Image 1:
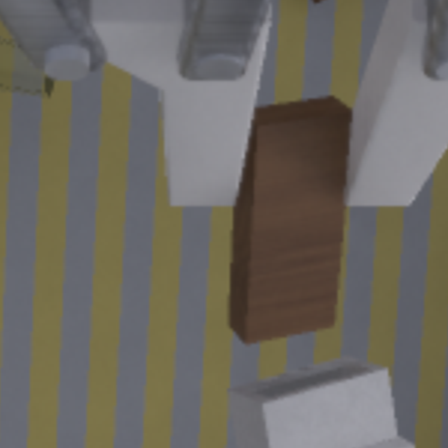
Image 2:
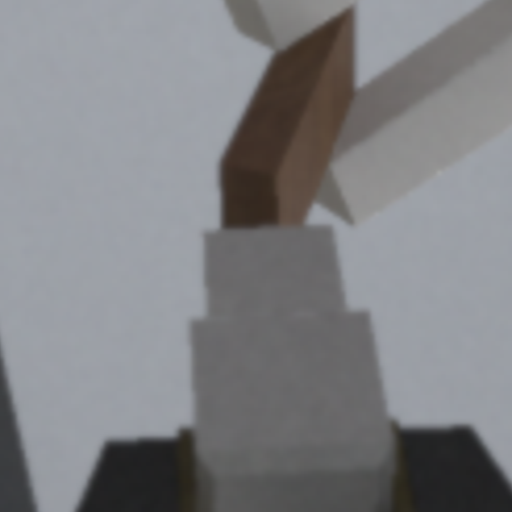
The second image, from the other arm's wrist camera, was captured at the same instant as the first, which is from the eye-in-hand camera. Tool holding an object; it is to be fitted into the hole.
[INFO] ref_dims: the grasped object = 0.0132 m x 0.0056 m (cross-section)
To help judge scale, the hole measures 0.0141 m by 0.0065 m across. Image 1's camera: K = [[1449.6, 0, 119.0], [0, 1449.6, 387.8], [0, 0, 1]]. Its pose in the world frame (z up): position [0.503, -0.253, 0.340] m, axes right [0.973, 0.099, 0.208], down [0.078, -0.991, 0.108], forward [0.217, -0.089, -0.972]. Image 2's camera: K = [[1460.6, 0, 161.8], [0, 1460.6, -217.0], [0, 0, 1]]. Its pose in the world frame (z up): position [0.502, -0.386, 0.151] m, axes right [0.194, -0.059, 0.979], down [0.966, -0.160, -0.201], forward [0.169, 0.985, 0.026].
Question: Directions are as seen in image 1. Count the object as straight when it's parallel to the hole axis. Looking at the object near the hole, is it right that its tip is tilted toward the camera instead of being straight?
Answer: No
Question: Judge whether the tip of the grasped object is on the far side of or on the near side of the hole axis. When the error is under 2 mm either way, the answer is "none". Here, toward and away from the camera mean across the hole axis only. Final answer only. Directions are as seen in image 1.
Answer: none
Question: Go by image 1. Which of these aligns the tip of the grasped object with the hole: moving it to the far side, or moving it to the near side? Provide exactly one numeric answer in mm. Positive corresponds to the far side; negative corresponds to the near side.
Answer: -0.2
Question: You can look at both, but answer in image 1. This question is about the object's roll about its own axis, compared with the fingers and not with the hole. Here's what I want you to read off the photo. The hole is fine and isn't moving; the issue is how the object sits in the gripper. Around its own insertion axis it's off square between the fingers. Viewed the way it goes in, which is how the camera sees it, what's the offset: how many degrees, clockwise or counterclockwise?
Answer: 21 degrees counterclockwise
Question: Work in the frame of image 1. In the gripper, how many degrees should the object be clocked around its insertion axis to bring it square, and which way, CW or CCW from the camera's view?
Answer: 21° CW
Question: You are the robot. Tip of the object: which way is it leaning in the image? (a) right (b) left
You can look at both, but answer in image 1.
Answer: b
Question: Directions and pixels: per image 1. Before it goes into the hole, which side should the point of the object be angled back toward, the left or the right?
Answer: It should be angled back toward the right.
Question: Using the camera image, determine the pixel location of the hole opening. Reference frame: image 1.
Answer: x=306, y=378
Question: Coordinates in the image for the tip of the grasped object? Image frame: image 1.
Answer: x=281, y=325
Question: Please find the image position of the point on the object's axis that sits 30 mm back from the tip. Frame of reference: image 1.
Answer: x=295, y=115
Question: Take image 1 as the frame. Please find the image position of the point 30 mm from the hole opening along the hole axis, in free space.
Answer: x=272, y=158
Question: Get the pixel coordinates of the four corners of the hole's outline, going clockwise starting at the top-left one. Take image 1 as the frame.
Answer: x=249, y=387, x=340, y=362, x=363, y=369, x=270, y=396
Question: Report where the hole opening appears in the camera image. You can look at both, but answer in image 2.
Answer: x=268, y=306
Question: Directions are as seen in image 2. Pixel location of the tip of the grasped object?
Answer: x=249, y=226
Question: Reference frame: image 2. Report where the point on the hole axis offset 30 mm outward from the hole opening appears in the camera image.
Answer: x=245, y=87
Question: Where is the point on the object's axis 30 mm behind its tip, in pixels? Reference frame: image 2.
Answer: x=329, y=45
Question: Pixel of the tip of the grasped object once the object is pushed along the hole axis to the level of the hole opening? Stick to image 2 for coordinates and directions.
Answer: x=256, y=290
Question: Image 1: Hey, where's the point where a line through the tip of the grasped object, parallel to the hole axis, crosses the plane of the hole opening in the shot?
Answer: x=289, y=381
